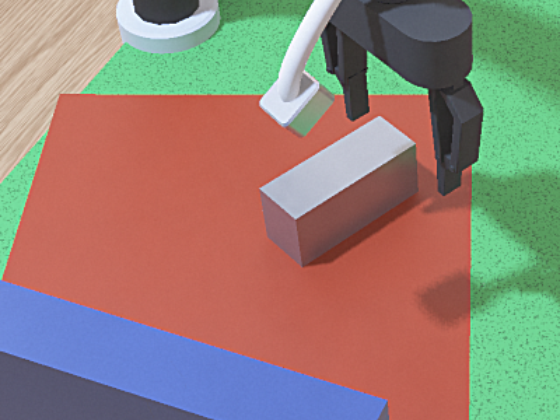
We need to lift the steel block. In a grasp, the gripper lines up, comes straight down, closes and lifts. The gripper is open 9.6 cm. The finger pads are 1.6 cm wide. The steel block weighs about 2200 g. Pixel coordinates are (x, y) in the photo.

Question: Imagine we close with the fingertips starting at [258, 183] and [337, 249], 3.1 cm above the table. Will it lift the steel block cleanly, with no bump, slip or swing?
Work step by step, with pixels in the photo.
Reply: Way in: clear.
The fingers overlap it by 2.3 cm from their tips.
Width at the pads: 4.4 cm
Once gripped, the pads press on it head-on.
Weight: about 2200 g
Center of mass: [341, 190], 4.4 cm horizontally from the middle of where it's gripped
That's more twist than the pads can resist.
Answer: No
